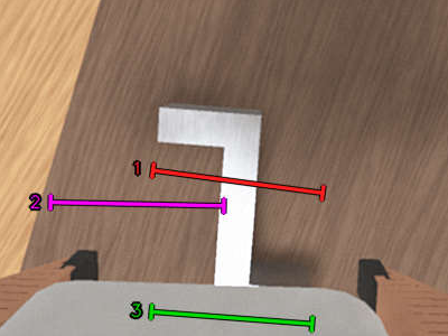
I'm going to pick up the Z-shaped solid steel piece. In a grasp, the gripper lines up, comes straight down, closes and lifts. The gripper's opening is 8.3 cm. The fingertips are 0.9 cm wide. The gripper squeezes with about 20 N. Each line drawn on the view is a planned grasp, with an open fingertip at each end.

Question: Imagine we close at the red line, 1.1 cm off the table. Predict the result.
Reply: It's held firmly, and lifts cleanly.
